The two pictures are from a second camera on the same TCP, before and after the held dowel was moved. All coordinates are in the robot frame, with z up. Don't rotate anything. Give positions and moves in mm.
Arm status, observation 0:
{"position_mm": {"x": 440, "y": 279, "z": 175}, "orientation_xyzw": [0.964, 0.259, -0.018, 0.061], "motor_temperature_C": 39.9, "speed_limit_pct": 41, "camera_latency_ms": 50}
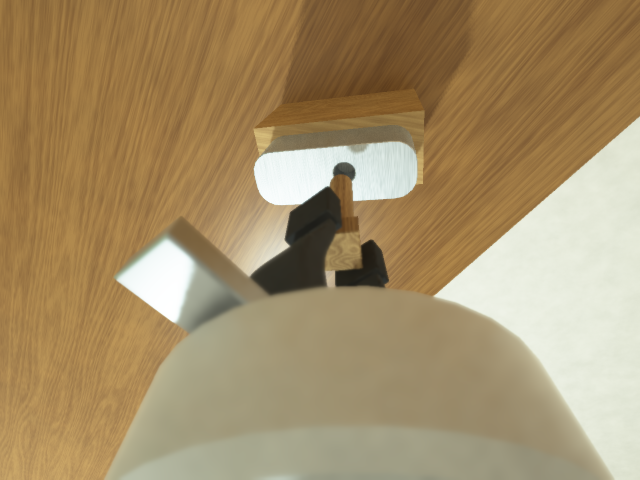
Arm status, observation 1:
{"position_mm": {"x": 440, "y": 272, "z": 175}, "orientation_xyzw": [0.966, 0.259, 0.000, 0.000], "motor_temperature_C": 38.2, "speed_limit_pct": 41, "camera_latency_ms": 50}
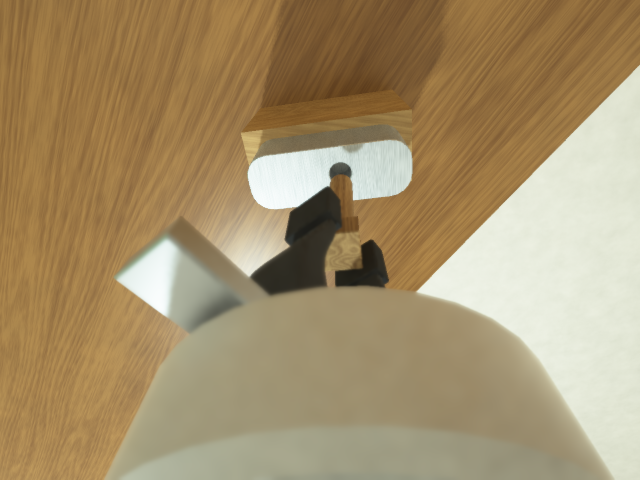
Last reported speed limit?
41%
